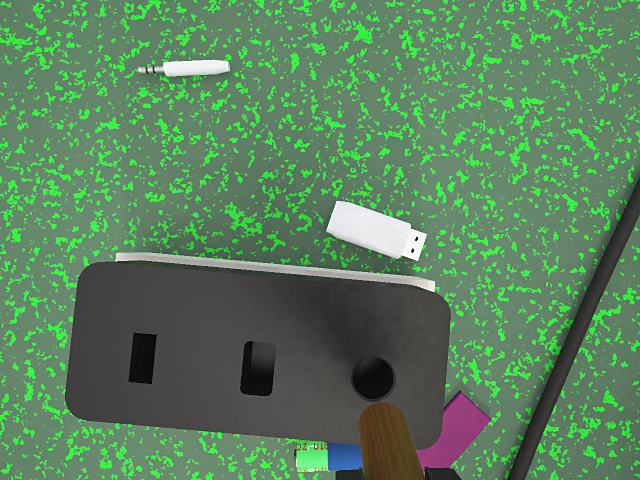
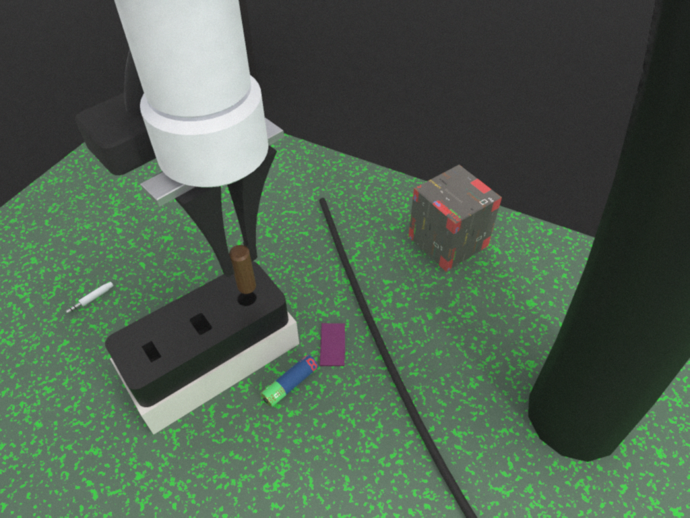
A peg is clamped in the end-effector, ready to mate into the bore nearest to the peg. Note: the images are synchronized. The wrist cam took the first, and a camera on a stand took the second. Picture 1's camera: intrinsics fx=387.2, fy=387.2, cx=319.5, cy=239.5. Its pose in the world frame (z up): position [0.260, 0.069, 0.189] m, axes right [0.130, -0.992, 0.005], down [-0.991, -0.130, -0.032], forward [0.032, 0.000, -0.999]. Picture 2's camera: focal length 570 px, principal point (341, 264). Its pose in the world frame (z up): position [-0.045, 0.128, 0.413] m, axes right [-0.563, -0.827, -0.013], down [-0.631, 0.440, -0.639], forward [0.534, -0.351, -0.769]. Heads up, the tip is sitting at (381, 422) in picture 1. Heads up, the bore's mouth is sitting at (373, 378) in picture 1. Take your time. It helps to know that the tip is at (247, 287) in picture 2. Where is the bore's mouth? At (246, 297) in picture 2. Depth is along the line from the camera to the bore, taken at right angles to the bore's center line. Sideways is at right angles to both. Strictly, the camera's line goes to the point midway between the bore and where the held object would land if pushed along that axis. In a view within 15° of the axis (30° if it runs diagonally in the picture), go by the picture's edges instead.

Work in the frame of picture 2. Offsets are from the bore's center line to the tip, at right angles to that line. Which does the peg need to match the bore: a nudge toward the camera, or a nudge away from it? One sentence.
It needs a nudge away from the camera.

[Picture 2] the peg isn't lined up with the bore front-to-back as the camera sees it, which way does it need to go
back, away from the camera

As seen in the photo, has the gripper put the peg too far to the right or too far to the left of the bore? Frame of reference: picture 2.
It has put it too far to the right.

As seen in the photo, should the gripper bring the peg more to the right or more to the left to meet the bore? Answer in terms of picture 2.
It should bring it more to the left.

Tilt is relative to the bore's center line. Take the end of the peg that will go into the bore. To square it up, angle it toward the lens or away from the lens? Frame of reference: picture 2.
Toward the lens
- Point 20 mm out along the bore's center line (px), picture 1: (382, 400)
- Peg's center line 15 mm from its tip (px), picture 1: (388, 453)
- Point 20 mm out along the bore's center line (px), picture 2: (242, 282)
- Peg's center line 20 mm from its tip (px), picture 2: (243, 272)
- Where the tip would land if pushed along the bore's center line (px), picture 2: (250, 302)
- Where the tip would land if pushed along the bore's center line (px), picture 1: (372, 396)

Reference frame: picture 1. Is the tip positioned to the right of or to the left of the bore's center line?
Left

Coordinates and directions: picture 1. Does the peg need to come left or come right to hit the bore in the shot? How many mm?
Right, 3 mm
